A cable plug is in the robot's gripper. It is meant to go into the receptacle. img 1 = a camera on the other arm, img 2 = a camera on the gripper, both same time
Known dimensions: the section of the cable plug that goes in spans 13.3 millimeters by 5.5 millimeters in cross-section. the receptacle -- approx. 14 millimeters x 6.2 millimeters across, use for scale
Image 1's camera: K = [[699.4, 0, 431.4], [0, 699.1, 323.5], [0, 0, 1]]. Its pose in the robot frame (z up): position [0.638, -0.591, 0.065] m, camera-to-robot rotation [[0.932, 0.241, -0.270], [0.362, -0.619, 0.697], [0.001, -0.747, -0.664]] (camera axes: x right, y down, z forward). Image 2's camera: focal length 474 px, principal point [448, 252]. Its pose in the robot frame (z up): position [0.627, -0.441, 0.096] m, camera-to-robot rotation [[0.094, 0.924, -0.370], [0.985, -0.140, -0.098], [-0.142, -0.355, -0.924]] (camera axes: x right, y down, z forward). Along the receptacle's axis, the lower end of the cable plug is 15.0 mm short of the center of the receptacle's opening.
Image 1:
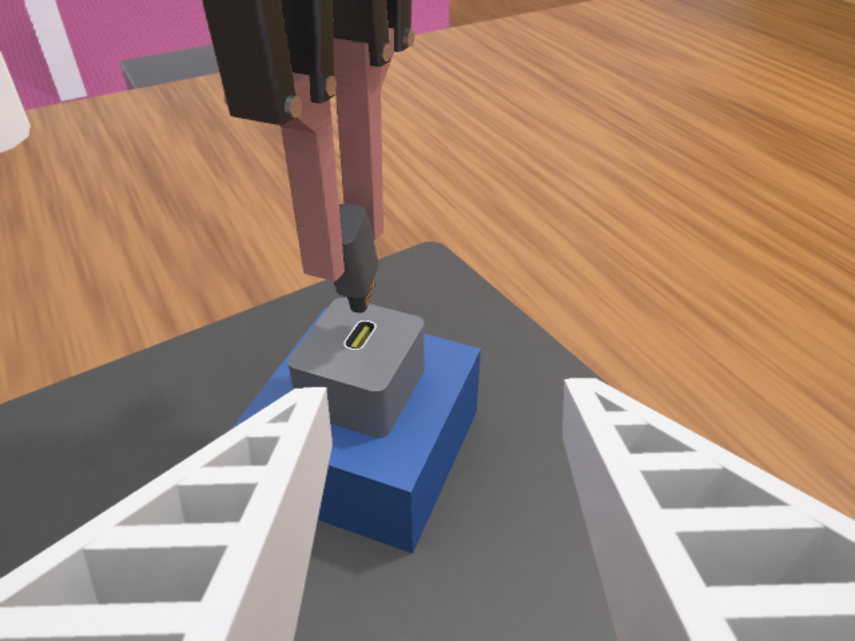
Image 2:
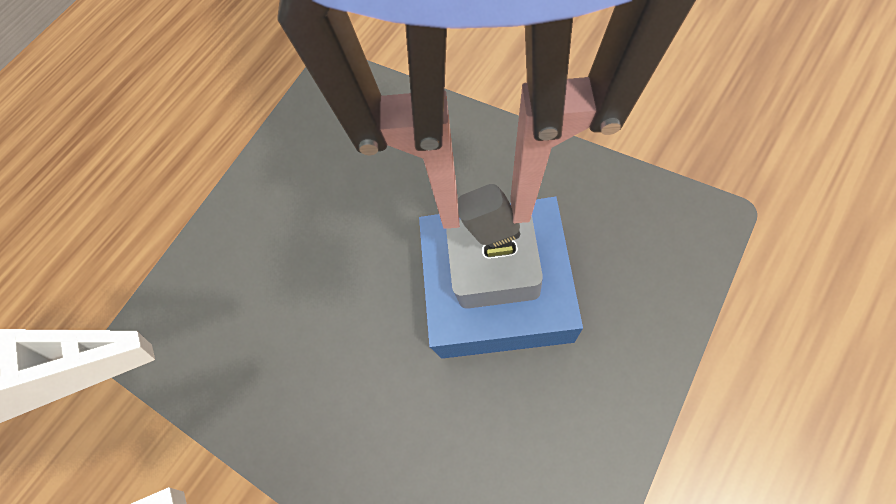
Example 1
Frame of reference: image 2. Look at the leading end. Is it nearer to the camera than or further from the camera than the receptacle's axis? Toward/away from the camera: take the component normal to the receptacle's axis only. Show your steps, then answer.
Image 2: leading end at [503, 237], receptacle at [499, 249]
Image 1: leading end at [363, 297], receptacle at [360, 334]
Let g be the gap along the axis, d the offset away from image 2's camera, and s the offset to the right in image 2
s ≈ 2.2 mm
In image 2 it looks 4.5 mm out along the axis: 0.36 g + 0.93 d - 0.01 s = 4.5
In image 1 it looks 12.1 mm out along the axis: 0.74 g + 0.35 d + 0.57 s = 12.1
Solving: g = 15.1 mm, d = -1.0 mm
Answer: nearer
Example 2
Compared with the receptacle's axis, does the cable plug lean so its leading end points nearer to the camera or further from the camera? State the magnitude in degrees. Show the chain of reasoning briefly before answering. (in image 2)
Leading end at [503, 237]
30 mm back along its center line: [481, 206]
If it were straight, that would be at [501, 203]
The difference has a component of 0.1 px nearer to the camera
At about 2.65 px/mm, that's 0.1 / 2.65 = 0.0 mm
Its top leans asin(0.0 / 30) = 0° that way
Answer: 0°
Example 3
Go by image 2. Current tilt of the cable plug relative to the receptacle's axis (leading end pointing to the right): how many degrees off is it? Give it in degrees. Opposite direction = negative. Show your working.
Leading end at [503, 237]
30 mm back along its center line: [481, 206]
If it were straight, that would be at [501, 203]
The difference has a component of 19.5 px to the left
At about 2.97 px/mm, that's 19.5 / 2.97 = 6.6 mm
Its top leans asin(6.6 / 30) = 13° that way, so its leading end points to the right
Answer: +13
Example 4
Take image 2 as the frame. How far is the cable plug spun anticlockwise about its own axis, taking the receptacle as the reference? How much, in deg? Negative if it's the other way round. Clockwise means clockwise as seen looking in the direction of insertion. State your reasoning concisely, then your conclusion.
Across its leading end, its midline runs from [488, 242] to [519, 231]
Matched to the receptacle, that would run from [487, 240] to [520, 233]
So it's rolled about 8° anticlockwise
Answer: +8
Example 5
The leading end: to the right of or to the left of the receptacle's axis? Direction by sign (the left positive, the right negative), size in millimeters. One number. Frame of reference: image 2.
-2.2
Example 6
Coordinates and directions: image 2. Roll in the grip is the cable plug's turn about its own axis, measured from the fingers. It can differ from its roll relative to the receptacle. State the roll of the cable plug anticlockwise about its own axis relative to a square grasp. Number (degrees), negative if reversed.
+10
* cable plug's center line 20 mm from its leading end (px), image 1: [352, 255]
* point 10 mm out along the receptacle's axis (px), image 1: [358, 312]
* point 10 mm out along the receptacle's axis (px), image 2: [498, 240]
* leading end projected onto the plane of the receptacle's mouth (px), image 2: [505, 250]
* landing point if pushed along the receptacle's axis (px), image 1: [365, 331]
